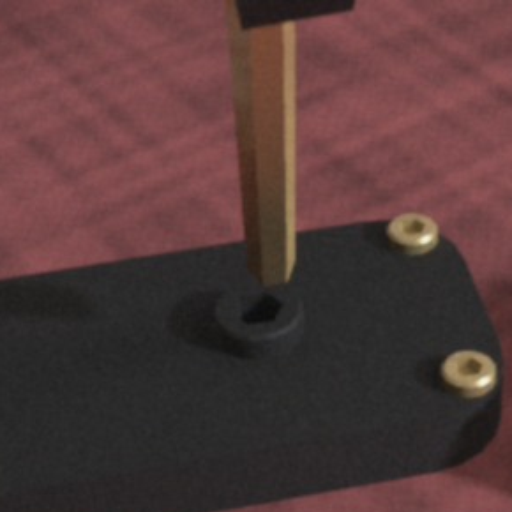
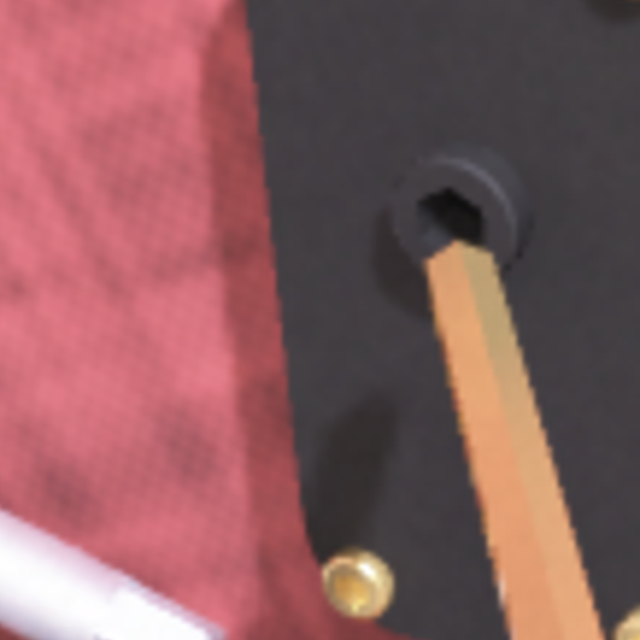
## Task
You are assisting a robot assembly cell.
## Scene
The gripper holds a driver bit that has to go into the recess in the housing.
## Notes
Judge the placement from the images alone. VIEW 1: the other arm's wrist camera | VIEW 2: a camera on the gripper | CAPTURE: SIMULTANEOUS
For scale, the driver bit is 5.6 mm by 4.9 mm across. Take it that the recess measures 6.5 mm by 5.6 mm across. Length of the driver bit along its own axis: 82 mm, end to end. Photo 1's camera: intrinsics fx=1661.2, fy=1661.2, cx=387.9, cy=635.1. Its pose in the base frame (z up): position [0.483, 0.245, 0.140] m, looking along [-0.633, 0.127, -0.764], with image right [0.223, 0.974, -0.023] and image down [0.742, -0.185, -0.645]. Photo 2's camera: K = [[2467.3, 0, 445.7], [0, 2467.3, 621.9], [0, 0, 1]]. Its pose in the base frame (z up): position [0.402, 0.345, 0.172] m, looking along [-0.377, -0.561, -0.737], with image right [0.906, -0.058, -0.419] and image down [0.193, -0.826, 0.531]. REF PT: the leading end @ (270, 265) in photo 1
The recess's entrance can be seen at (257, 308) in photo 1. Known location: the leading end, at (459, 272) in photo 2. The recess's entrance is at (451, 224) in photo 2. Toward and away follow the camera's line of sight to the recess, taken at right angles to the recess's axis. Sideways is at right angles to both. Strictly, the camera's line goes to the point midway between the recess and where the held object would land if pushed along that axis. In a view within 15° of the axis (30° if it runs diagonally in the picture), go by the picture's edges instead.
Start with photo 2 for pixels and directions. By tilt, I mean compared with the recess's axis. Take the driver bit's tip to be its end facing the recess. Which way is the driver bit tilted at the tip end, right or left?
Left
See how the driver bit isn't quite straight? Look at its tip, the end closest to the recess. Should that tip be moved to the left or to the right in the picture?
Right
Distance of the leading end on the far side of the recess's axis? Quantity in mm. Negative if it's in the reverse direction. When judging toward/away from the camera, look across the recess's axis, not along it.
-4.8
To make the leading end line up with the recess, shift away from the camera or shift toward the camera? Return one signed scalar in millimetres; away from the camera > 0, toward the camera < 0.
4.8
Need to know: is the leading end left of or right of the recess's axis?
Right
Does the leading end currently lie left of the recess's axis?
No
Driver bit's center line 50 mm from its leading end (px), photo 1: (261, 45)
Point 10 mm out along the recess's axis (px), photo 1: (250, 240)
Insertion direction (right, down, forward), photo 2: [0.42, -0.53, 0.74]
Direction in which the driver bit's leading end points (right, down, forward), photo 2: [-0.12, -0.59, 0.80]
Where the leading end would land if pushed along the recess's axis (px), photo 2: (514, 216)
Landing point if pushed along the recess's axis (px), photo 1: (277, 334)
